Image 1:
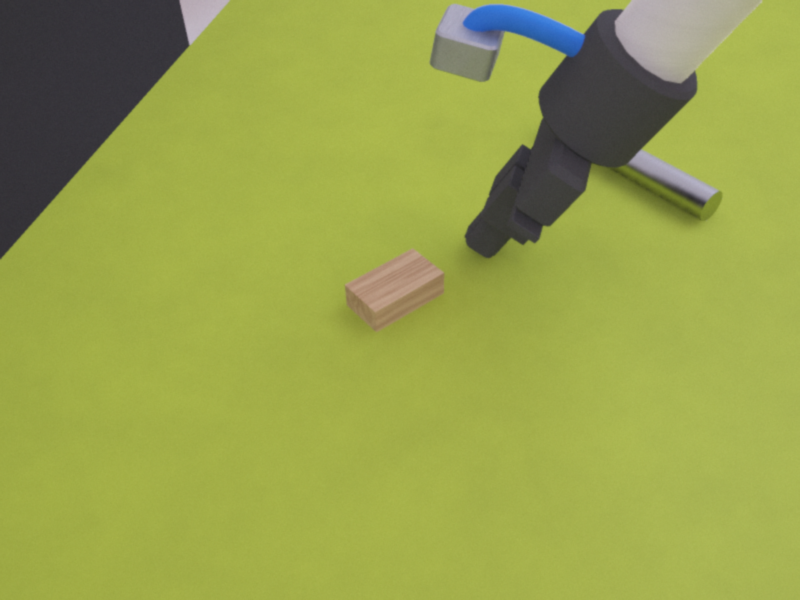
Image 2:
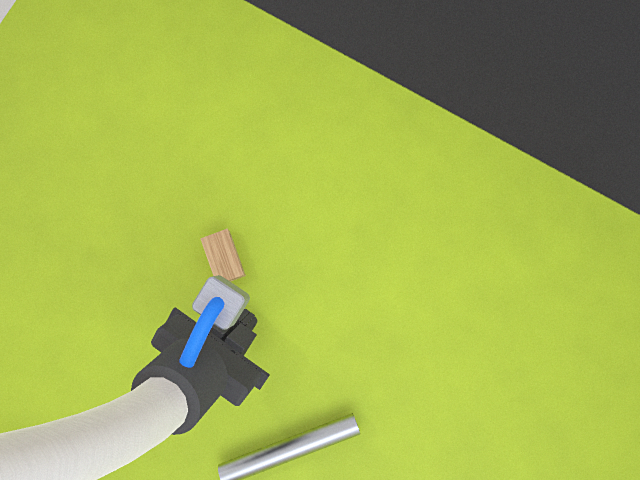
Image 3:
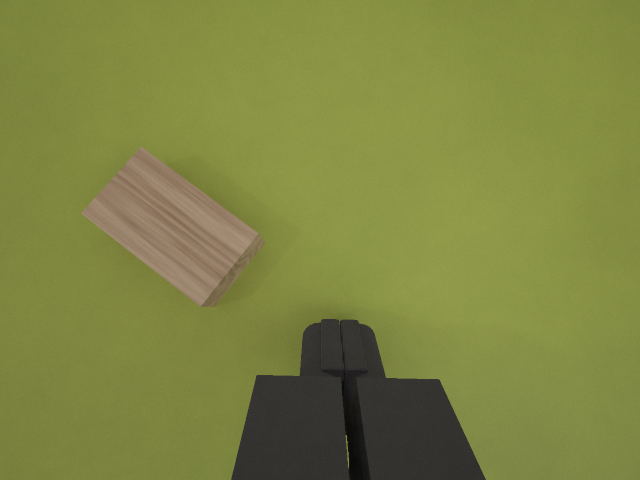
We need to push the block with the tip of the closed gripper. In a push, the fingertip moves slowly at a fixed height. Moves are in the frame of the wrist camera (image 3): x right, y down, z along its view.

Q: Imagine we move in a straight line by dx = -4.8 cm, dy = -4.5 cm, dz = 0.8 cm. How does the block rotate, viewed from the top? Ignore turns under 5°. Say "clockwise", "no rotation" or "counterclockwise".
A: counterclockwise
